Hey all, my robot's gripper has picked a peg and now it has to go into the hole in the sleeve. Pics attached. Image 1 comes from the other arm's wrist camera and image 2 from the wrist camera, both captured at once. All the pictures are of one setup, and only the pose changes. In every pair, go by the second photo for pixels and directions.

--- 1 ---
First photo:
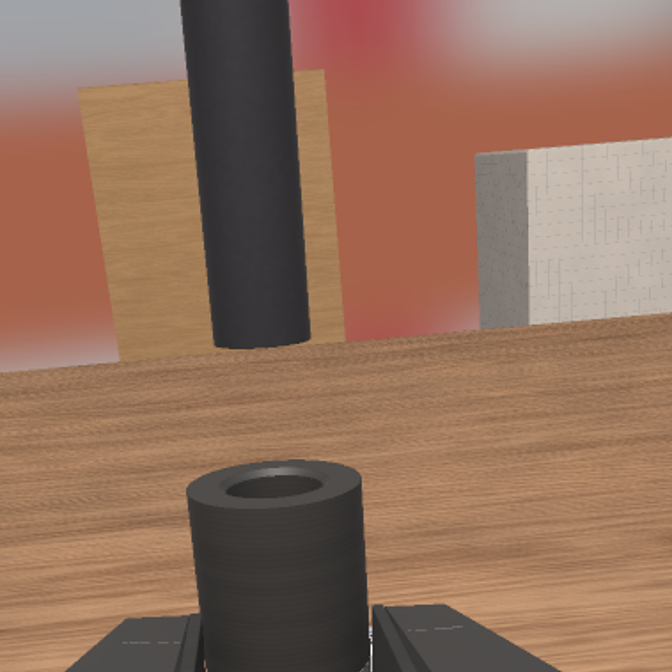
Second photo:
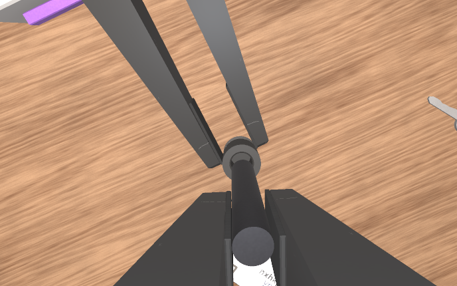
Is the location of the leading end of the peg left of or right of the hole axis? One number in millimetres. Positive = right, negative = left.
0.0

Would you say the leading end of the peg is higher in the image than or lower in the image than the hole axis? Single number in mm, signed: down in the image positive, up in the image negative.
0.0

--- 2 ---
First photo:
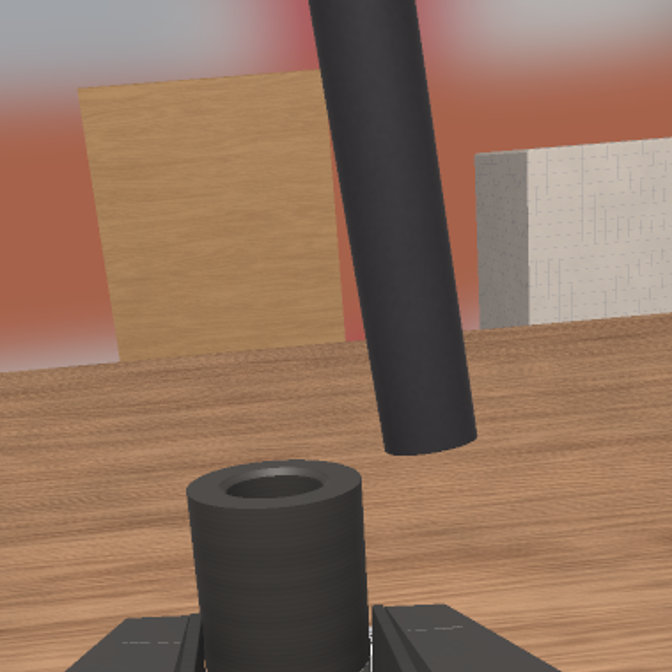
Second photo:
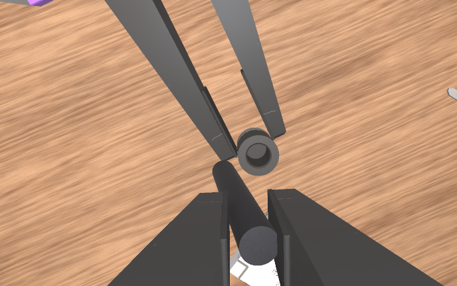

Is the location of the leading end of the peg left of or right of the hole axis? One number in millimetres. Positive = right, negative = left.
-17.1

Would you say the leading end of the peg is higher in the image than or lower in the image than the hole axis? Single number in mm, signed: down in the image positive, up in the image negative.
+6.6

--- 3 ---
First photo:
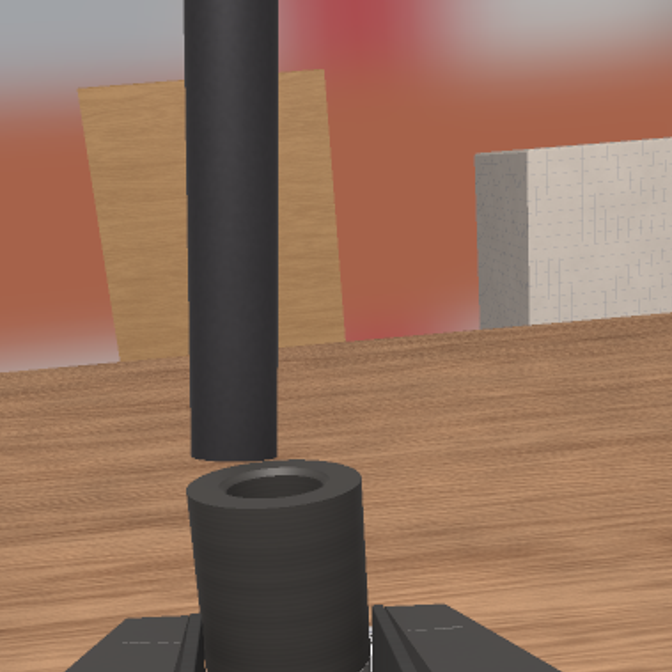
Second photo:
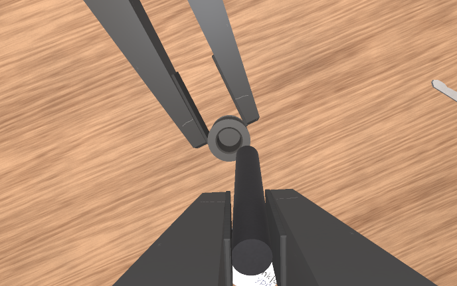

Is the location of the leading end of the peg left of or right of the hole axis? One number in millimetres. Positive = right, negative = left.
+8.5

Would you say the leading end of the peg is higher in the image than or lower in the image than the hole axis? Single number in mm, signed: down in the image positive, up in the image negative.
+7.6

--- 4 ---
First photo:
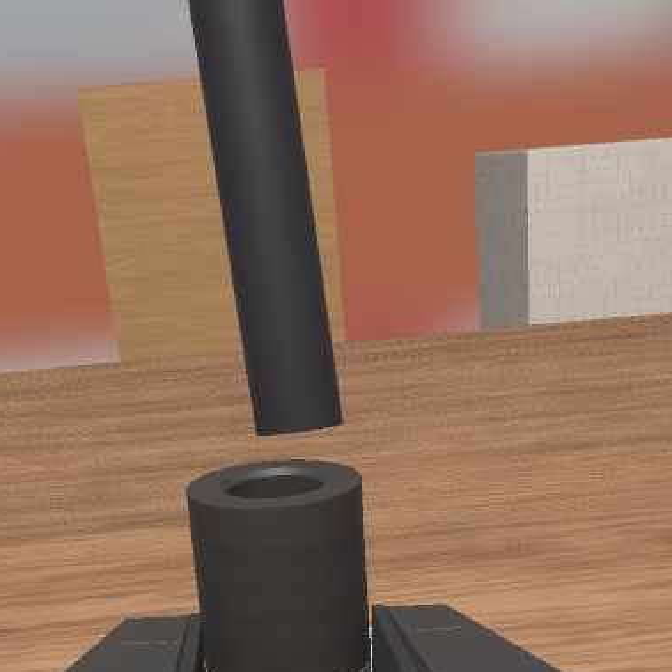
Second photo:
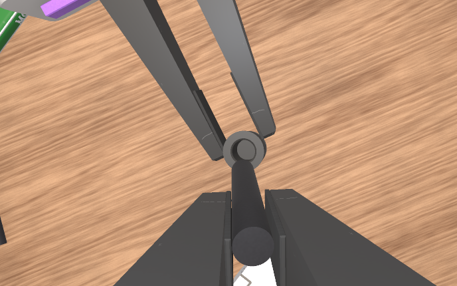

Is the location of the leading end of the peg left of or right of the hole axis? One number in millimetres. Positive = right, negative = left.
0.0

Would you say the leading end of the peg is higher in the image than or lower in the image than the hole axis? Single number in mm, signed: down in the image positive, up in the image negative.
+9.0

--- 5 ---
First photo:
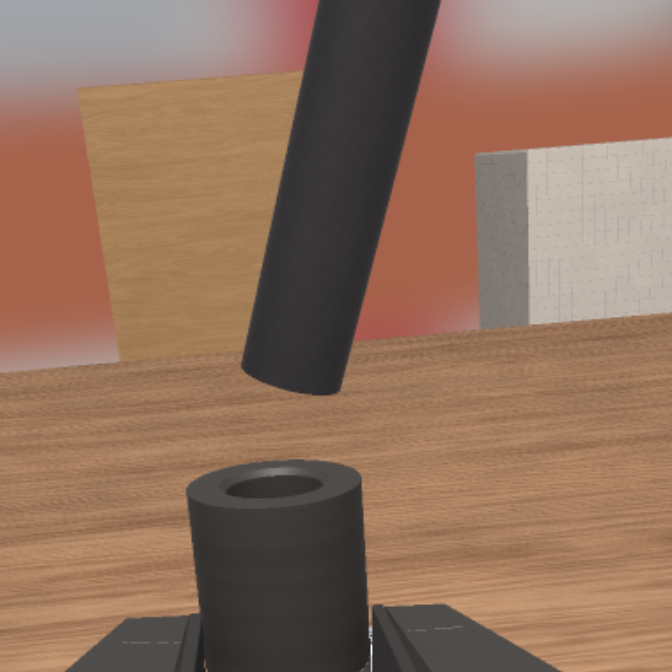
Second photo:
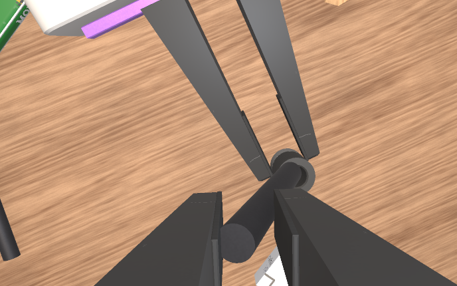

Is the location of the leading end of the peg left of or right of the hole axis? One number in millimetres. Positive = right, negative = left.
-5.2

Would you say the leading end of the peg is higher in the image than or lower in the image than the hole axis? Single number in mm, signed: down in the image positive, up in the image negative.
-5.1

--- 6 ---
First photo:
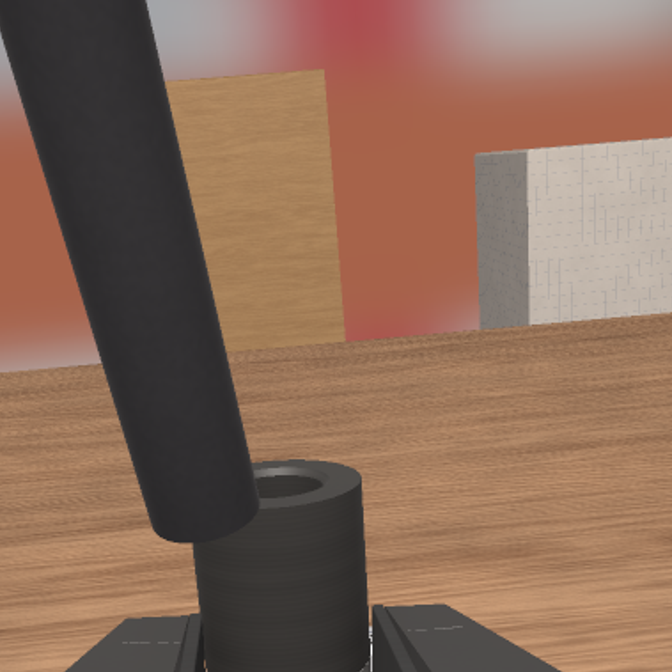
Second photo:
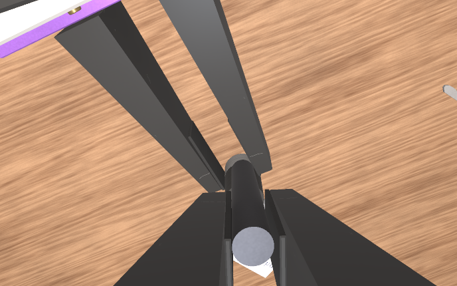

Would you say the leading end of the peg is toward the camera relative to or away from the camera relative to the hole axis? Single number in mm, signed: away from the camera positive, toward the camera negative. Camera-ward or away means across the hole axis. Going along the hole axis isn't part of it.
-19.2
